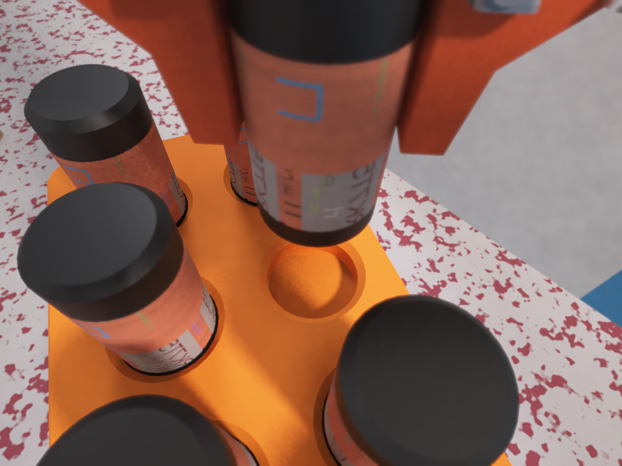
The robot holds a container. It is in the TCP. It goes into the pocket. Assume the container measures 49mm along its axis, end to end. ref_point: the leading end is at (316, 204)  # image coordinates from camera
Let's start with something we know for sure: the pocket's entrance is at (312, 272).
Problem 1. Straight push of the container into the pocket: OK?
Yes. It's lined up and straight, so slide it straight in.
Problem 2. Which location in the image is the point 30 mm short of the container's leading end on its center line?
(322, 76)
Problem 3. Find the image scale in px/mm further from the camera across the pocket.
3.1
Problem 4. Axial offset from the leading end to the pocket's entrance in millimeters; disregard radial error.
29.4 mm
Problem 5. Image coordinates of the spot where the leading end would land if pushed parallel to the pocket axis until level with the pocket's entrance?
(312, 271)
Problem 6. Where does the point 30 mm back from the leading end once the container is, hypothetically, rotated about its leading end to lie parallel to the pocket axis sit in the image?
(322, 76)
